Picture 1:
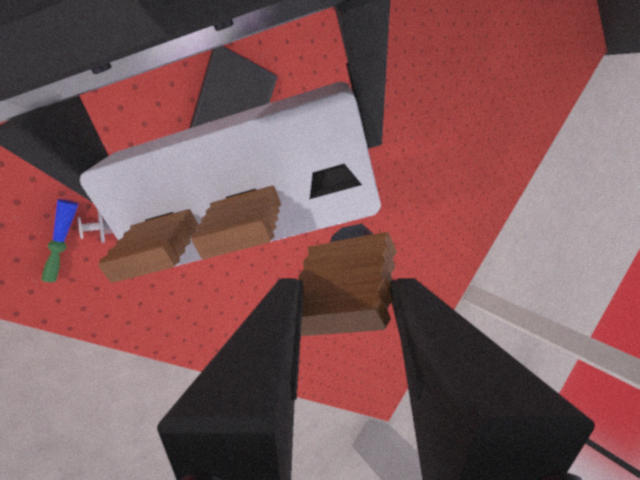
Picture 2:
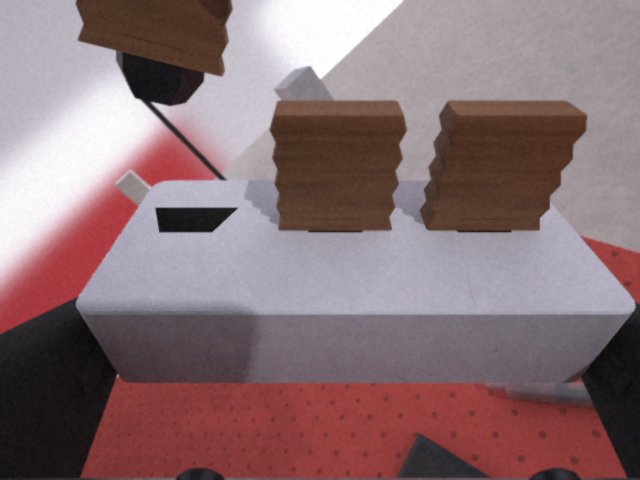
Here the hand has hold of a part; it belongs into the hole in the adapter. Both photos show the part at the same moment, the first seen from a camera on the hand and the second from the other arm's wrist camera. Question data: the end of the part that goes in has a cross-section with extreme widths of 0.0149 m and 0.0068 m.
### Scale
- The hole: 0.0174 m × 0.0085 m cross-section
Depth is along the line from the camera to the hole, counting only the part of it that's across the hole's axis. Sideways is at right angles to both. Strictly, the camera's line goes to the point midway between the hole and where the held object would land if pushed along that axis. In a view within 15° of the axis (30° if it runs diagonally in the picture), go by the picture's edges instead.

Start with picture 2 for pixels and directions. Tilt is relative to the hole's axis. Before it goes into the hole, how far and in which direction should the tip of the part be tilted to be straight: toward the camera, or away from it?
2° away from the camera
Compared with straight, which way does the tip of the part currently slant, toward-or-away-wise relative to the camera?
Toward the camera
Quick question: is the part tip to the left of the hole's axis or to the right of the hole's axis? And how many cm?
0.06 cm left
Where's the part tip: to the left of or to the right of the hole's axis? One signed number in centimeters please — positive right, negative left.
-0.06
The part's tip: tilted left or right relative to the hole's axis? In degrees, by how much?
17° left
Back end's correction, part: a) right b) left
b
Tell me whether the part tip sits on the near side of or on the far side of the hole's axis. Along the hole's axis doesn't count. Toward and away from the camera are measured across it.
far side
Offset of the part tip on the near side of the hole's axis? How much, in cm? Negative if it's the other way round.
-0.80
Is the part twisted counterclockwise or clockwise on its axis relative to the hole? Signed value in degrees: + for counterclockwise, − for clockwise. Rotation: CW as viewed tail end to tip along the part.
+7
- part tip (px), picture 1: (354, 231)
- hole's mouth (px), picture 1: (332, 180)
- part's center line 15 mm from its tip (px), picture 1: (345, 273)
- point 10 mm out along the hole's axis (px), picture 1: (332, 193)
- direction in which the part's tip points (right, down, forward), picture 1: [0.21, -0.67, 0.71]
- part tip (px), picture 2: (155, 99)
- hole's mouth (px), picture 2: (191, 219)
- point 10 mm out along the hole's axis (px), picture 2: (179, 175)
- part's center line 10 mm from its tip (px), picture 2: (158, 38)
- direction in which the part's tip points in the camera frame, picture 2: [-0.26, 0.83, 0.49]
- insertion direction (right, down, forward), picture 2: [0.00, 0.78, 0.63]
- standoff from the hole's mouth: 2.12 cm
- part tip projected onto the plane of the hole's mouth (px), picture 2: (183, 199)
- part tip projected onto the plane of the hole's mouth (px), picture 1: (349, 197)
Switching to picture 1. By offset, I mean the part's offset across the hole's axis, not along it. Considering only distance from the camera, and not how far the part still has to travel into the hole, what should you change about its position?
Move it closer to the camera
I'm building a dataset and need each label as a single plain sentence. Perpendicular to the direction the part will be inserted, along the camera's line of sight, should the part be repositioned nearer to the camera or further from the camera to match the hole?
It should be repositioned nearer to the camera.
